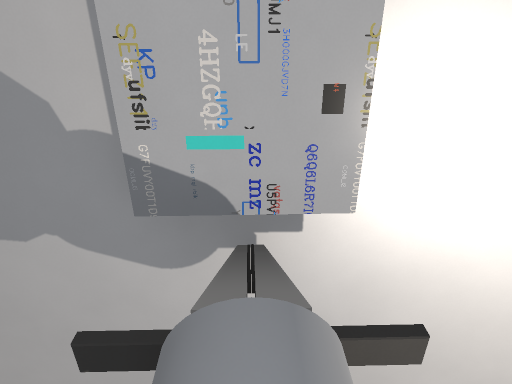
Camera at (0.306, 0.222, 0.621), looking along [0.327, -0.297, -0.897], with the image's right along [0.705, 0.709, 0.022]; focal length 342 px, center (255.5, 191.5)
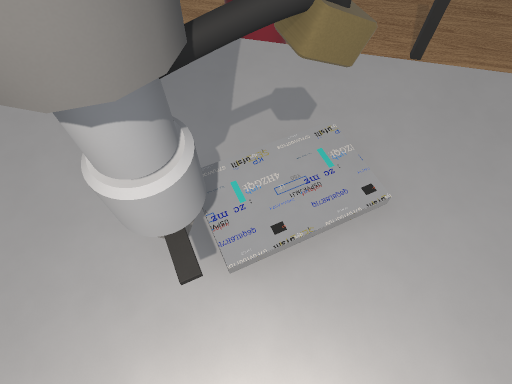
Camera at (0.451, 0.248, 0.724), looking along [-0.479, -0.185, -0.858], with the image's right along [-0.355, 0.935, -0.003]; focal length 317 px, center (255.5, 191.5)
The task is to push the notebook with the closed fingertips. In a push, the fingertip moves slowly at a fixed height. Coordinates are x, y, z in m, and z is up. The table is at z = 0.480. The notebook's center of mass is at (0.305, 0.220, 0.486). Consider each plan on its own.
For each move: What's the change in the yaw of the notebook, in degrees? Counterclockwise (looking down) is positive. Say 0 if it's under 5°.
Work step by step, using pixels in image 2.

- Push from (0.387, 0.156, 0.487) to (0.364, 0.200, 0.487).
Center of mass: (286, 188)
Path: (177, 245) to (239, 238)
Looking along the push, its line passes 0.043 m right of the center of mass.
Pushing on the right turns it counterclockwise.
Answer: 7

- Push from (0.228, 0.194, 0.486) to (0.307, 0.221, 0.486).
Center of mass: (286, 188)
Path: (285, 120) to (286, 190)
The line of the push goes through the center of mass.
That leaves almost no lever to turn it.
Answer: 0

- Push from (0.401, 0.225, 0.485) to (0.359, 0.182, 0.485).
Center of mass: (286, 188)
Path: (252, 295) to (222, 227)
Looking along the push, its line passes 0.065 m left of the center of mass.
Pushing on the left turns it clockwise.
Answer: -21

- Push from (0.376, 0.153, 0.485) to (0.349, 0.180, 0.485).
Center of mass: (286, 188)
Path: (180, 233) to (224, 216)
Looking along the push, its line passes 0.002 m right of the center of mass.
That leaves almost no lever to turn it.
Answer: 0

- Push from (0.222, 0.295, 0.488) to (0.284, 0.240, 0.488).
Center of mass: (286, 188)
Path: (388, 141) to (314, 174)
The line of the push goes through the center of mass.
That leaves almost no lever to turn it.
Answer: 0
